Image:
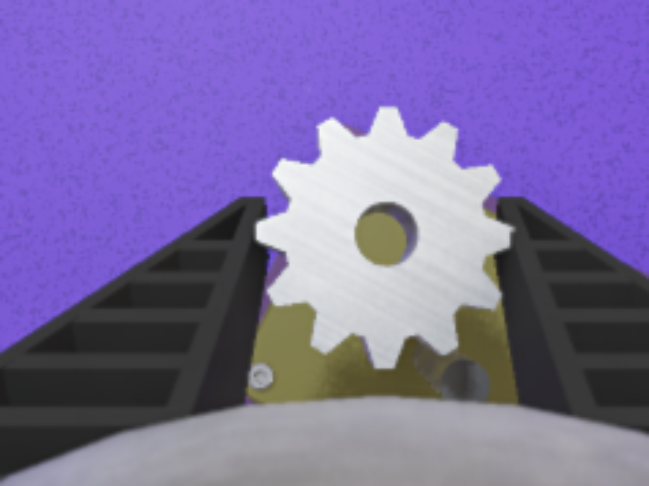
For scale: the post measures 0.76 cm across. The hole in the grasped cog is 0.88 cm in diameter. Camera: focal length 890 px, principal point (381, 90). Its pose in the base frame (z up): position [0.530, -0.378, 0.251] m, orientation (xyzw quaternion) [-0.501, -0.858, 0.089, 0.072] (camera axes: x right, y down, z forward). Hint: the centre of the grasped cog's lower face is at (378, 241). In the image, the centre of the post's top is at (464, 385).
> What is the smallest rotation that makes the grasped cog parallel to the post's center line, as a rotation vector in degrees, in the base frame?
[2, 1, 0]
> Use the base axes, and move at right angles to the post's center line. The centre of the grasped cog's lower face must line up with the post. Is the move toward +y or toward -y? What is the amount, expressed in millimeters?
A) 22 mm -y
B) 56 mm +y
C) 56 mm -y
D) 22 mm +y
D
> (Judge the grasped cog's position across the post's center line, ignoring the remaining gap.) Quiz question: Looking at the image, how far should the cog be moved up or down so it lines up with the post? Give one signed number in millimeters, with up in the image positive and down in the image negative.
-21 mm
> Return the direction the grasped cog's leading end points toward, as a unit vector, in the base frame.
[0.02, -0.03, -1.00]
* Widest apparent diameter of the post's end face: 52 px
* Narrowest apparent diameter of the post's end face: 49 px
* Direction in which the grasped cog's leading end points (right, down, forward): [-0.07, 0.23, 0.97]
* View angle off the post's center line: 9 degrees
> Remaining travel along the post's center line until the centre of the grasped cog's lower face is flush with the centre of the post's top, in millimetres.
Can't tell exactly when looking along the axis: about 0 to 6 mm. A look from the side would settle it.
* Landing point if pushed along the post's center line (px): (377, 242)
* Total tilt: 2 degrees
